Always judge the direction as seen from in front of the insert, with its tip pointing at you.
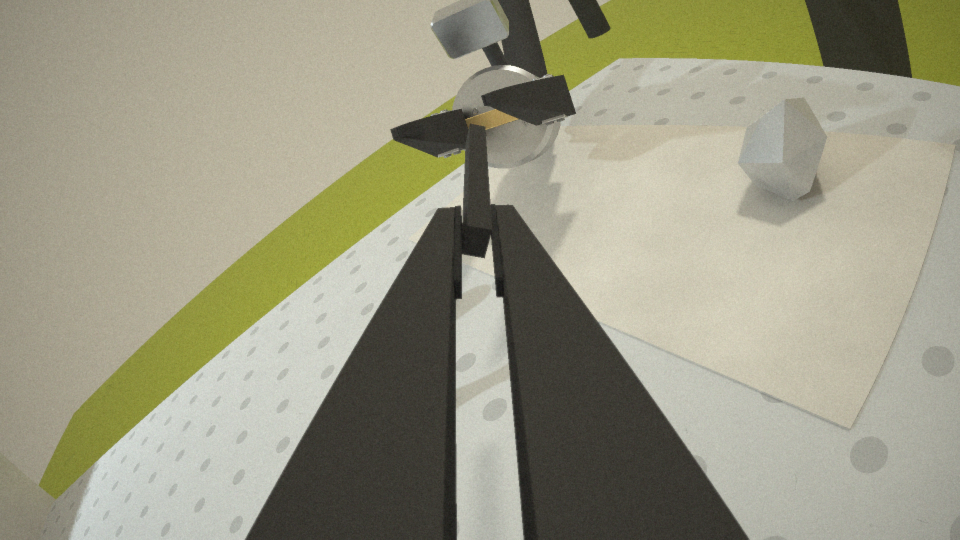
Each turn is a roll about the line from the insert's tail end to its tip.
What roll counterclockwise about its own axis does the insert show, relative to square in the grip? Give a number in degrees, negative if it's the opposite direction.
14
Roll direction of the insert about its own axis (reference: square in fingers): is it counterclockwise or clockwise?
Counterclockwise
